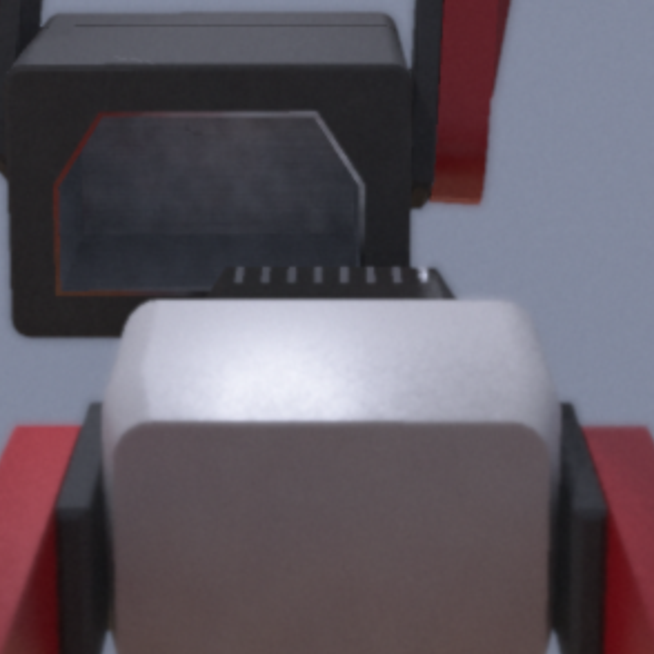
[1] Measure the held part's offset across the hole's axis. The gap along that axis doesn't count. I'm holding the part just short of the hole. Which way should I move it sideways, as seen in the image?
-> Left.
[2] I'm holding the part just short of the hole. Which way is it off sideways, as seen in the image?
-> Right.
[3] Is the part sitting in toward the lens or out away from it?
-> out
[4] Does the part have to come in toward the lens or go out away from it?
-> in
